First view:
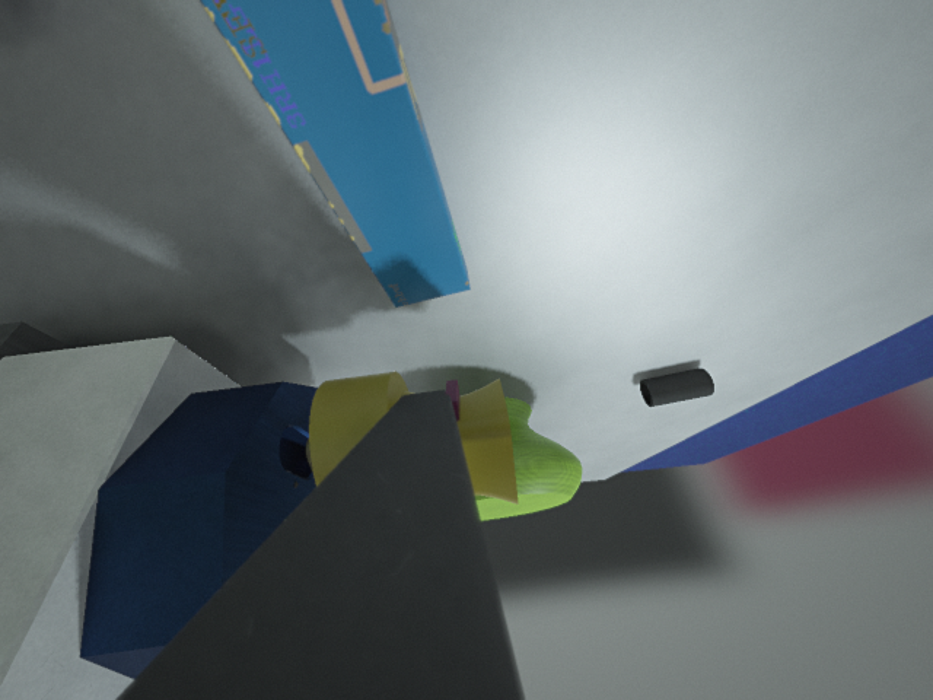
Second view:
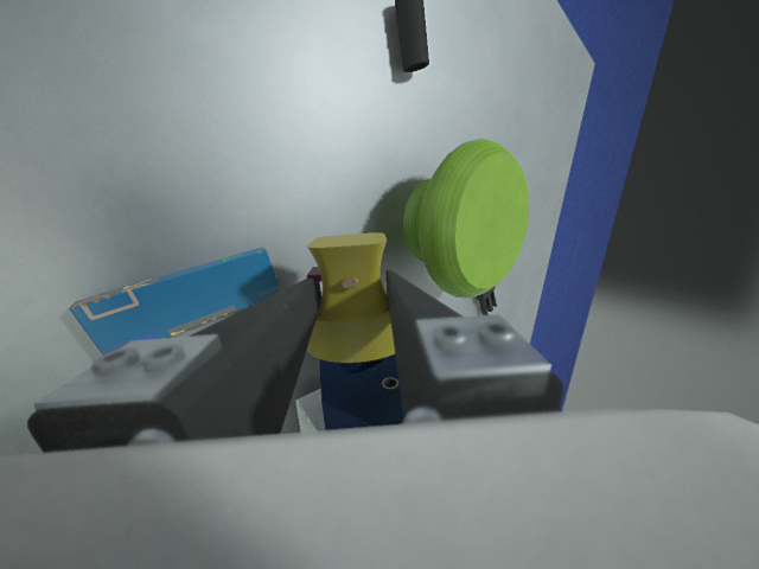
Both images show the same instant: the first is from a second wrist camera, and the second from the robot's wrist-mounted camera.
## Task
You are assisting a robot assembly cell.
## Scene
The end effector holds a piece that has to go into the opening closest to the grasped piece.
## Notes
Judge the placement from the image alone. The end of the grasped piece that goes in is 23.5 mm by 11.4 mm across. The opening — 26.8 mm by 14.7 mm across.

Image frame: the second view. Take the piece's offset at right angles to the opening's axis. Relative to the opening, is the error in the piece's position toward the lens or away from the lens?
Toward the lens
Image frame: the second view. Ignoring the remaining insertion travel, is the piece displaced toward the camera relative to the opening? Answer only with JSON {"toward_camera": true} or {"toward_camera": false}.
{"toward_camera": true}
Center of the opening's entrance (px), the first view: [301, 452]
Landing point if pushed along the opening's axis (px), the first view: [290, 465]
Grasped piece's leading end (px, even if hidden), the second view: [360, 353]
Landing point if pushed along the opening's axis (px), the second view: [361, 369]
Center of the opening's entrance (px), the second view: [363, 360]
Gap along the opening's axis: 10.2 mm
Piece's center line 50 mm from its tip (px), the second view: [351, 270]
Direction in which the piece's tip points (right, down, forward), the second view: [0.06, 0.94, 0.33]
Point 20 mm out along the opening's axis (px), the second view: [361, 331]
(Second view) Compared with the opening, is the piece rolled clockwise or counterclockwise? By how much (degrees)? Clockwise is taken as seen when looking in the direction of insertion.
Clockwise, 35°
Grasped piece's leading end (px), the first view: [319, 461]
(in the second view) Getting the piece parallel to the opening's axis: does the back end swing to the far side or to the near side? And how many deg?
Far side, 2°
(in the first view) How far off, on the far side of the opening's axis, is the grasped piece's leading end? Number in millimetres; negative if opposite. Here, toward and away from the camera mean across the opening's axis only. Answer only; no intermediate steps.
-7.0
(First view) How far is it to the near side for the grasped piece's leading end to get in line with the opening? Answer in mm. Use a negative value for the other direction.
-7.0
